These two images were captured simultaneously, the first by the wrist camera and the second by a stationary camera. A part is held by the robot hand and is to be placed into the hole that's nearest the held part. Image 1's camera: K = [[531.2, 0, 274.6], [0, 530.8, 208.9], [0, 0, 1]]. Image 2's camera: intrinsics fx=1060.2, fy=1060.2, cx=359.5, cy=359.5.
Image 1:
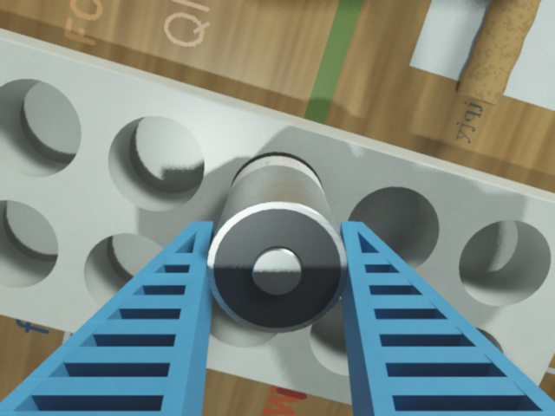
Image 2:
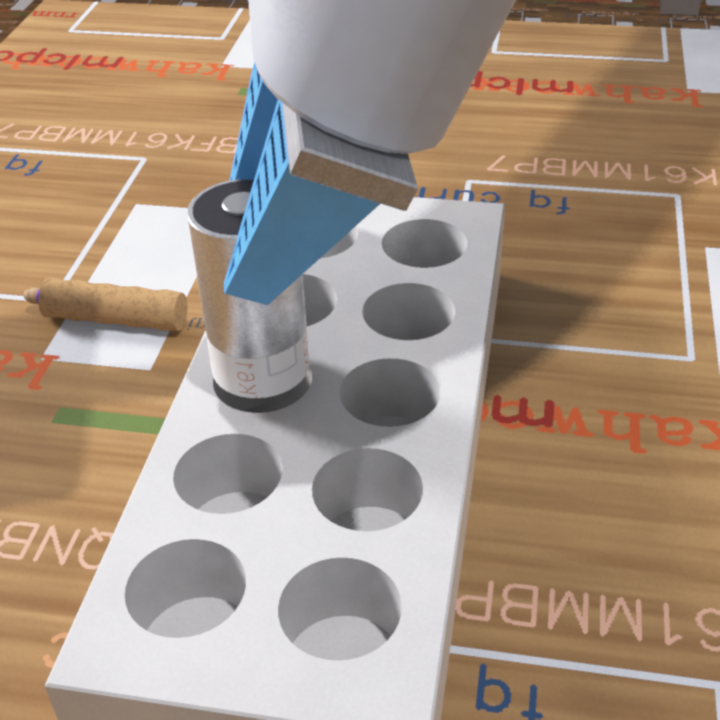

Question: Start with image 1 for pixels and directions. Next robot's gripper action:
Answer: It's lined up and straight, so slide it straight in.
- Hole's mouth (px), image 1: [276, 198]
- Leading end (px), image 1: [276, 202]
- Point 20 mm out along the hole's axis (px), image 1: [276, 218]
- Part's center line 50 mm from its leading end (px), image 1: [277, 270]
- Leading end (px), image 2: [261, 365]
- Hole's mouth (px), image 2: [262, 378]
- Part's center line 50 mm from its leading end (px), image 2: [241, 206]
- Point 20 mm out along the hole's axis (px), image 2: [255, 320]
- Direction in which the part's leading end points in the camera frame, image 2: [0.03, 0.76, 0.65]
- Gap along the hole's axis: 4.6 mm
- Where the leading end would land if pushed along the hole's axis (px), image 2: [262, 378]
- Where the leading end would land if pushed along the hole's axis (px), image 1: [276, 198]
